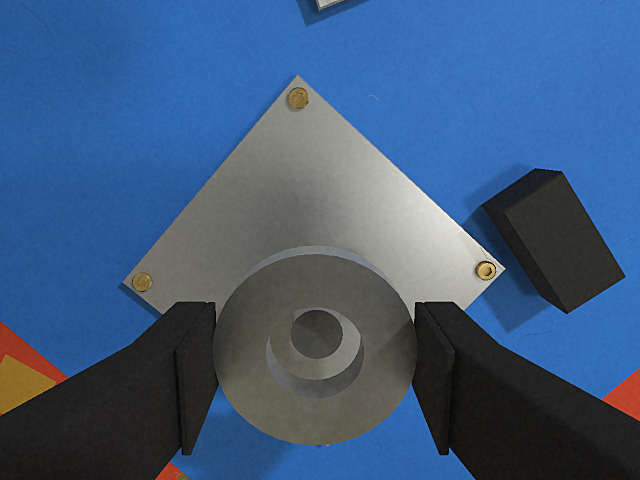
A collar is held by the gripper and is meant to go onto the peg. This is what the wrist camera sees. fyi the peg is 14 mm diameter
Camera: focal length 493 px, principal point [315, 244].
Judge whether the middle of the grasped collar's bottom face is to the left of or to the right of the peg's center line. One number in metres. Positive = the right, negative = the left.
-0.0004

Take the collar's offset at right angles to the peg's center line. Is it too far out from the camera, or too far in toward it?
Too far out from the camera, 0.9 mm.
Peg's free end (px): [316, 334]
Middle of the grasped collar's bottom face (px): [315, 337]
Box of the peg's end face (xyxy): [290, 309, 342, 358]
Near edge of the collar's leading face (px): [314, 245]
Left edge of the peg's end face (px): [290, 334]
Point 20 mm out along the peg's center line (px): [317, 368]
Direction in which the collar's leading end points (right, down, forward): [0.00, -0.21, 0.98]
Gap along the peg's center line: 0.0002 m
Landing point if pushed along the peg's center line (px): [315, 337]
